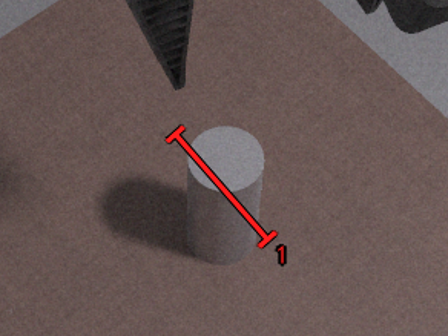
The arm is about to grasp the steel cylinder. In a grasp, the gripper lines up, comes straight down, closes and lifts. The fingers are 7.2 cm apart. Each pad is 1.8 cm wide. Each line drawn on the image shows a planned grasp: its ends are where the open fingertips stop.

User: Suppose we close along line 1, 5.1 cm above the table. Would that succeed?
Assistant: Yes.
